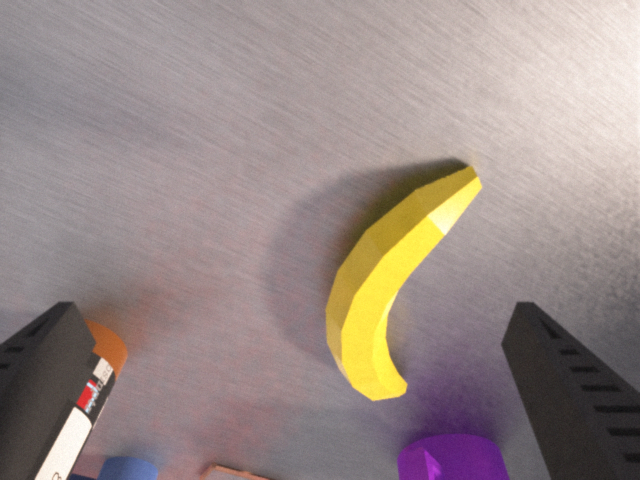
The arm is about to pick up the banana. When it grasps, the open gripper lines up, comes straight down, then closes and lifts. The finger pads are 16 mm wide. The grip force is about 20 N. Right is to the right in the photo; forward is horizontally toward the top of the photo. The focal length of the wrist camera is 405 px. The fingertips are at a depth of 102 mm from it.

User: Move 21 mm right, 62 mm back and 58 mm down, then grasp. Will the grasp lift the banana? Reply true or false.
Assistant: true
